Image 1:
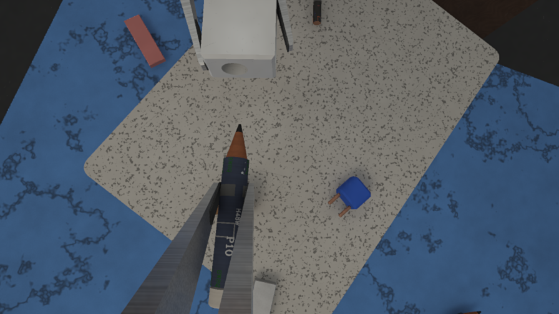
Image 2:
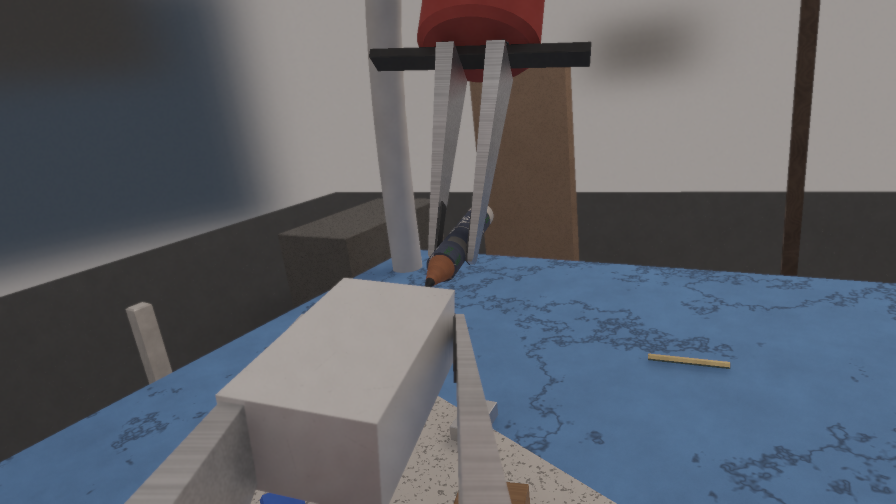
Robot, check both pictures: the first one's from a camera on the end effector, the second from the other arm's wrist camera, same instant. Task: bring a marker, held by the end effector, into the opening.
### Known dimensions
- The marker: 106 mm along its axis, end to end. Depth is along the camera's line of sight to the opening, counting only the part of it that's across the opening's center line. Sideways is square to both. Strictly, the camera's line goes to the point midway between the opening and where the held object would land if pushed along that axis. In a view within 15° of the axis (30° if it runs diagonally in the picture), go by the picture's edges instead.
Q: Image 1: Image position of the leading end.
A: (239, 124)
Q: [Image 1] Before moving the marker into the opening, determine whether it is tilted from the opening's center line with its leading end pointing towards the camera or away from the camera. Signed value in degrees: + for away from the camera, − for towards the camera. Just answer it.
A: 2
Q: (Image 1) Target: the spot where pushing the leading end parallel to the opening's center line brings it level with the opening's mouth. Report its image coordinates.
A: (242, 71)
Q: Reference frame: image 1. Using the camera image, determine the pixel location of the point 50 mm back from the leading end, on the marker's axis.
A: (232, 204)
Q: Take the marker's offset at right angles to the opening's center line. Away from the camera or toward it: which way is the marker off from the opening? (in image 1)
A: away
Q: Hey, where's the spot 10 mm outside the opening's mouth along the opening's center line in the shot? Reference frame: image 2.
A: (418, 306)
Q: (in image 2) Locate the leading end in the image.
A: (426, 287)
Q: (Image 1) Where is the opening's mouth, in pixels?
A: (234, 69)
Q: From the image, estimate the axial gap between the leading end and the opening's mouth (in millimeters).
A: 35.4 mm
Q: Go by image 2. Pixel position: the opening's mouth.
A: (410, 318)
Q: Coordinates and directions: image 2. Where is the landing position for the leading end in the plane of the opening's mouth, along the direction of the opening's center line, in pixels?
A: (400, 324)
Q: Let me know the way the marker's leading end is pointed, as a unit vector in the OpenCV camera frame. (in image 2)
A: [-0.29, 0.38, -0.88]
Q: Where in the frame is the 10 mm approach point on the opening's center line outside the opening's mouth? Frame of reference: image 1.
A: (233, 83)
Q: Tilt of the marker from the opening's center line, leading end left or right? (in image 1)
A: right
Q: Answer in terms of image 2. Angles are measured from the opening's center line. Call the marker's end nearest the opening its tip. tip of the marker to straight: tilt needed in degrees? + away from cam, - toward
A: -3°
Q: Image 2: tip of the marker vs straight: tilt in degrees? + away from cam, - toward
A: +3°
